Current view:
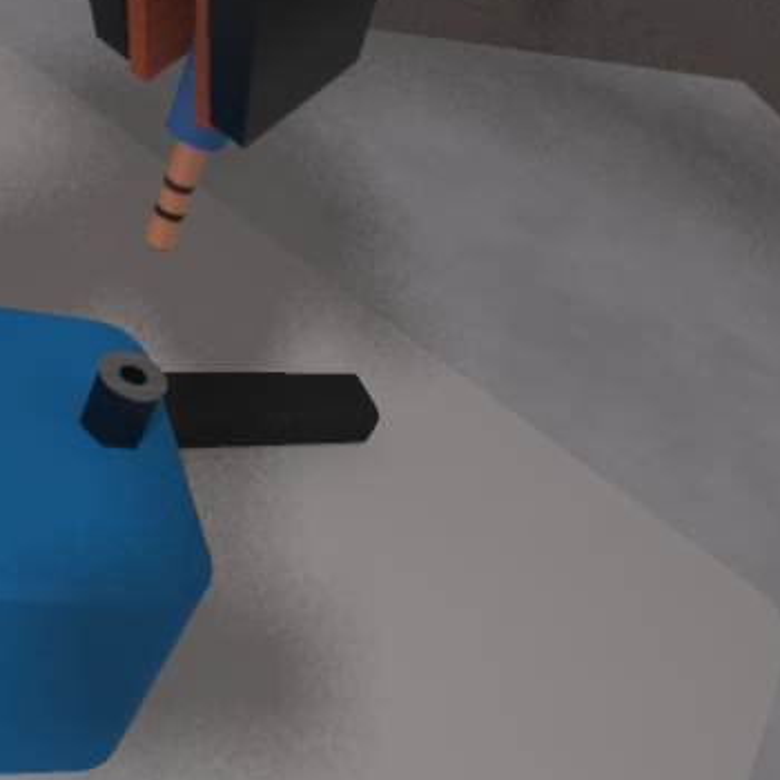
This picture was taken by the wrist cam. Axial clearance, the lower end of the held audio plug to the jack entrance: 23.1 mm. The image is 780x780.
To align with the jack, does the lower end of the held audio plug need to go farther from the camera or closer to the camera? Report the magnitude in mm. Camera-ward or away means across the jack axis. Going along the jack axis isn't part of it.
farther, 5.5 mm

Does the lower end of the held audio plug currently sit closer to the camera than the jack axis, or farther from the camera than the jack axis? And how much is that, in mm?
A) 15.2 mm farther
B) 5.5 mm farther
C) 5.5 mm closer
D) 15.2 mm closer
C

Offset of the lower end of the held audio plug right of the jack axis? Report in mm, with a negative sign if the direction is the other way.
-3.0

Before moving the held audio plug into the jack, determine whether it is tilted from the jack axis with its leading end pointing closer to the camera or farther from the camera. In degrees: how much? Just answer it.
closer, 2 degrees

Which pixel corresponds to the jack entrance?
(133, 375)

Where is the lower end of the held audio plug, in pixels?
(158, 244)

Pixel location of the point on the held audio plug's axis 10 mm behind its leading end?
(184, 167)

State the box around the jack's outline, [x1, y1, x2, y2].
[118, 365, 147, 385]

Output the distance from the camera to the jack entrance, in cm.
16.0 cm

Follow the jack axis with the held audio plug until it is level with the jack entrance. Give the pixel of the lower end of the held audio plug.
(102, 390)

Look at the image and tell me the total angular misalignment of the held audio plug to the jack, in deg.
3 degrees
